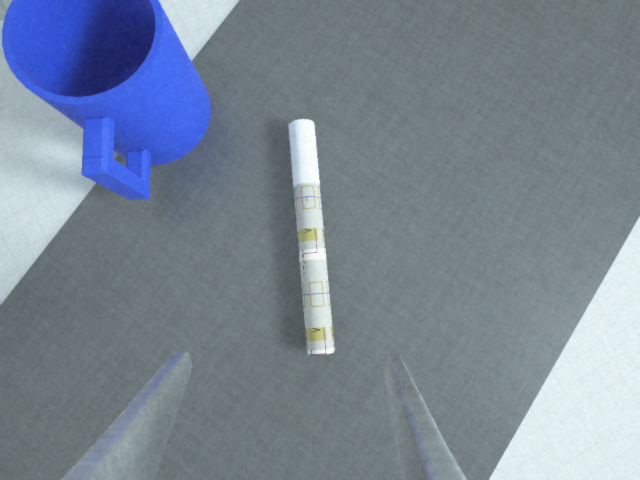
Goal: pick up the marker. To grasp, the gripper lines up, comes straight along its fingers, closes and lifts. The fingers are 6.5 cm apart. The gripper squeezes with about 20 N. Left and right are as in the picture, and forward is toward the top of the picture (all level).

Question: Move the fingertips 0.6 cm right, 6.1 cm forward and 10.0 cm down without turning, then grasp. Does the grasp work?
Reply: Yes

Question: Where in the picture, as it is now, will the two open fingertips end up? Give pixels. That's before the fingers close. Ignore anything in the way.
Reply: (257, 231) and (365, 233)
